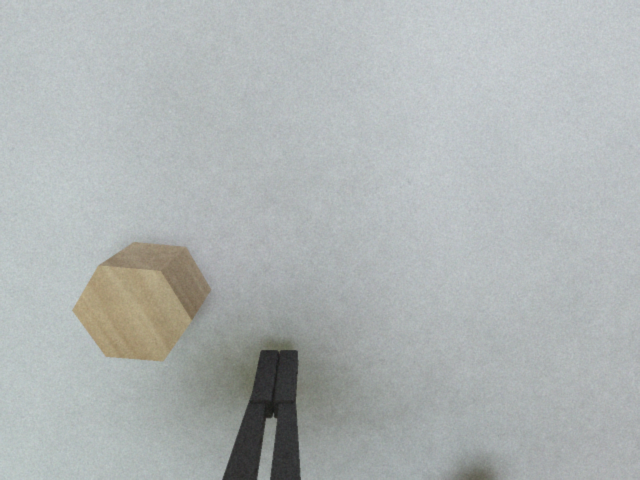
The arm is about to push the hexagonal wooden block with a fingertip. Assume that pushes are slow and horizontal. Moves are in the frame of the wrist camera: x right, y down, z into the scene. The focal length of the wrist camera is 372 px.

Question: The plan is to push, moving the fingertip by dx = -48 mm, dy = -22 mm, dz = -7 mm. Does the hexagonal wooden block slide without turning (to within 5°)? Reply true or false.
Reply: false
